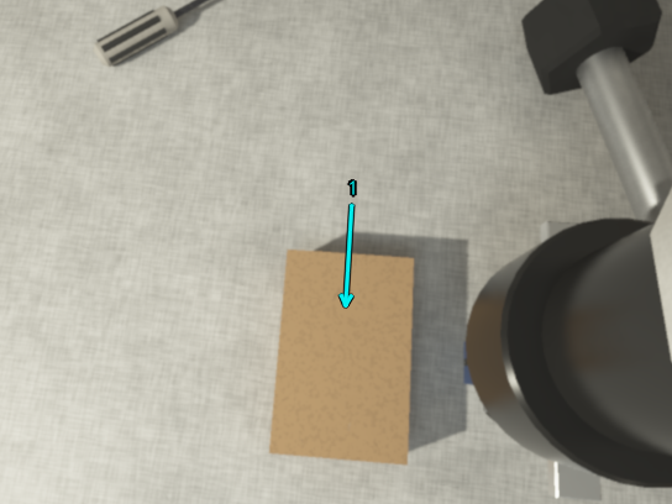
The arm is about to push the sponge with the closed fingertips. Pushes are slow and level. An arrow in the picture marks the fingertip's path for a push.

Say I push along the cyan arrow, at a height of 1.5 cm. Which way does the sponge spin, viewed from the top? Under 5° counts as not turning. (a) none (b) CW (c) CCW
a
